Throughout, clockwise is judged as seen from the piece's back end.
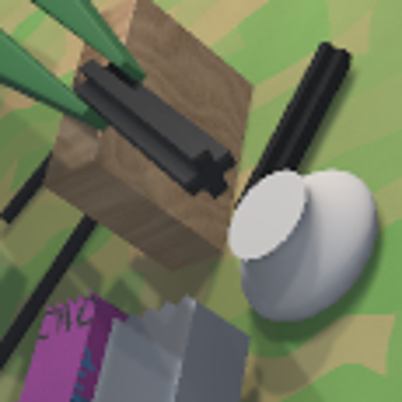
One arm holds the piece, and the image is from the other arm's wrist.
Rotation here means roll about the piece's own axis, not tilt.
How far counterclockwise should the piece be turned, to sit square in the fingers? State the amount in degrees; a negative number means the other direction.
-20
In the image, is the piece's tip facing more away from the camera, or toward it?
Toward
